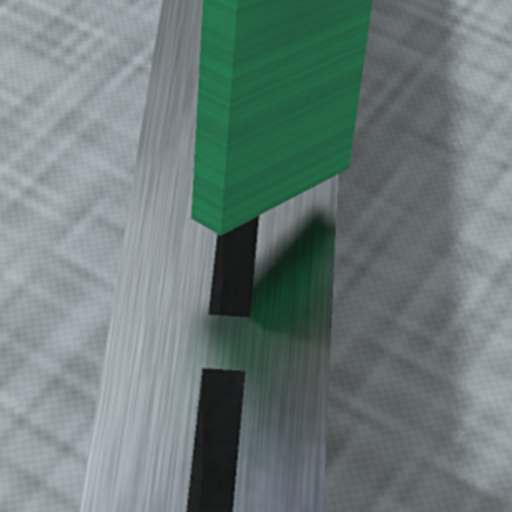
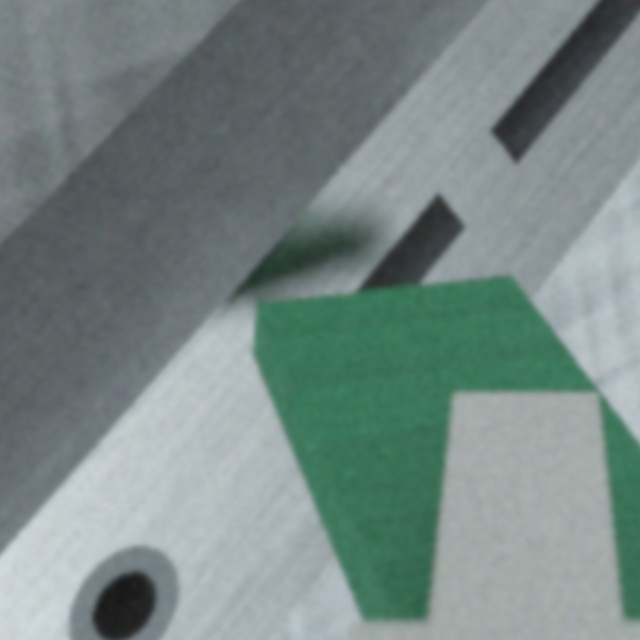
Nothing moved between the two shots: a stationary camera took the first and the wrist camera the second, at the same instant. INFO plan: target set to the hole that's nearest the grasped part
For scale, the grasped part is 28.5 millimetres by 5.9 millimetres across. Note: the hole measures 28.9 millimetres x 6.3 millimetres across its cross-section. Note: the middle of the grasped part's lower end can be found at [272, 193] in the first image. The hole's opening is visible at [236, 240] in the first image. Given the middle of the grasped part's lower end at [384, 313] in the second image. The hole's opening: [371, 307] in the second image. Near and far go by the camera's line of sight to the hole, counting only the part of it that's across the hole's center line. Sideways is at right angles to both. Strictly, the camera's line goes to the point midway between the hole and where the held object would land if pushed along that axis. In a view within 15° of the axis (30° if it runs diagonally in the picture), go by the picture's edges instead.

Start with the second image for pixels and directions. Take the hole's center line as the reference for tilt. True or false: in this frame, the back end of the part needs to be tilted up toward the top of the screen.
True
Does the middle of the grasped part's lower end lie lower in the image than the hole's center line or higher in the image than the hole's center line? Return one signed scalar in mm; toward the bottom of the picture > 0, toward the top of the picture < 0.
-0.1
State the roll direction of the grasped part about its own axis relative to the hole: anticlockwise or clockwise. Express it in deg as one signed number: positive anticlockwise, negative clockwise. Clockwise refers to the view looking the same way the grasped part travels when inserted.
-40
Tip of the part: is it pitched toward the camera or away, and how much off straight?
Away, 7°
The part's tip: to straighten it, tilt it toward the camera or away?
Toward, by 7°.
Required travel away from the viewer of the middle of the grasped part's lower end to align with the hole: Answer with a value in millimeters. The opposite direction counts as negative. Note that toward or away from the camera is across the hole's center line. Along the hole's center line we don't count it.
+5.3
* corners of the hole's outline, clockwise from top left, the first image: [224, 170], [263, 172], [250, 317], [207, 314]
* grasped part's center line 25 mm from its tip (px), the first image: [288, 36]
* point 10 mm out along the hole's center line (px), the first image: [237, 197]
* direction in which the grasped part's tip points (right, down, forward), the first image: [-0.04, 0.78, 0.63]
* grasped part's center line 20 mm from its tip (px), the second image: [445, 415]
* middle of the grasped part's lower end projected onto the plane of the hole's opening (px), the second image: [338, 288]
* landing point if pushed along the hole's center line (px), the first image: [270, 236]
